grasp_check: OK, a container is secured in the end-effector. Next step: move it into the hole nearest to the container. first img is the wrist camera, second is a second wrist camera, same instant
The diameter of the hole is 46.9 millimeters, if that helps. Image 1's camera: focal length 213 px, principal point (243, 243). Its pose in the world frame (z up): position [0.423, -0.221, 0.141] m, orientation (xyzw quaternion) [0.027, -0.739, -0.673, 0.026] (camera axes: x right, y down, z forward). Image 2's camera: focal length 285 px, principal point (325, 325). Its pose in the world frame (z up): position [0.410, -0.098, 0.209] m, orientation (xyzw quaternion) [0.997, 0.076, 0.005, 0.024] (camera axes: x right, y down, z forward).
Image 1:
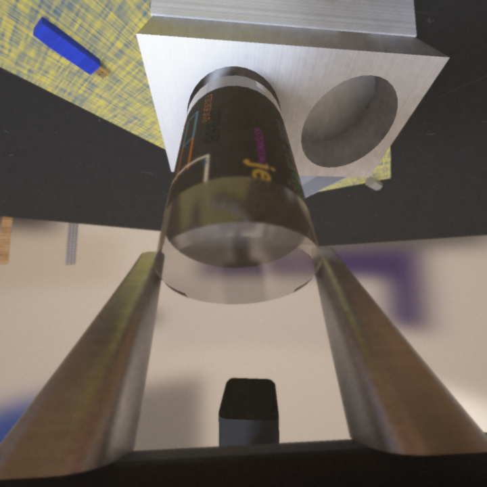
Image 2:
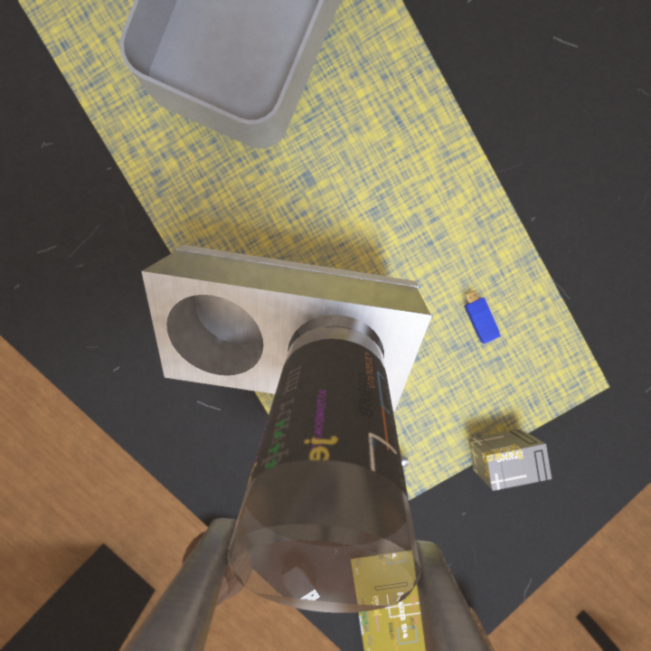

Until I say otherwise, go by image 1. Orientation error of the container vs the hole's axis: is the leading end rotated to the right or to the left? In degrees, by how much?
0.0 degrees
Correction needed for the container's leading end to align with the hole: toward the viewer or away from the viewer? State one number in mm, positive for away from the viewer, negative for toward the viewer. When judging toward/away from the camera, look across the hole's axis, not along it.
0.1
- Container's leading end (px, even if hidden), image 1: (234, 130)
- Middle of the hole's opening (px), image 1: (234, 124)
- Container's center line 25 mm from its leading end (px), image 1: (235, 161)
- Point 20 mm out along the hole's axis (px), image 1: (235, 146)
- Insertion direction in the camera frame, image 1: [-0.04, -0.83, 0.56]
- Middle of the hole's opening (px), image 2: (335, 356)
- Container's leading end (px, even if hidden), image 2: (334, 365)
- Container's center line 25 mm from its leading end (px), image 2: (332, 405)
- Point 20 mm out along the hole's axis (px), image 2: (333, 385)
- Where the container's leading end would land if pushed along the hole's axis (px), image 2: (335, 356)
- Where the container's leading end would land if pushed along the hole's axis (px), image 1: (234, 124)
